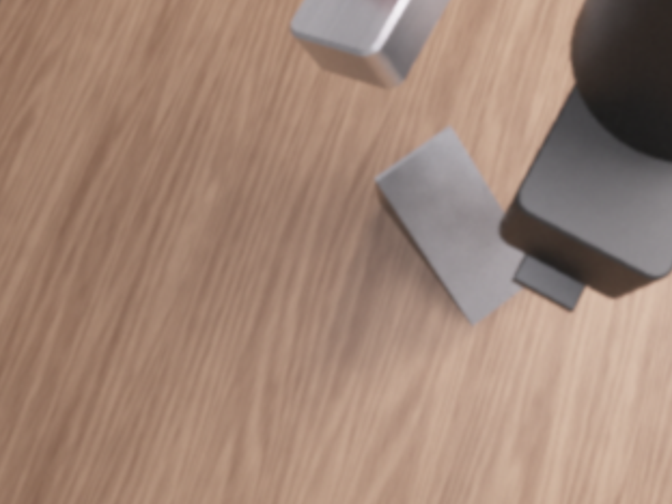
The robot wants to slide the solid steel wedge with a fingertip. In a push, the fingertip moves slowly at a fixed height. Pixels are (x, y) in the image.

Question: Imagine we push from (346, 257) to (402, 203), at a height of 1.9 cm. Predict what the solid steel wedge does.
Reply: It slides, and turns clockwise by about 15° (seen from above).
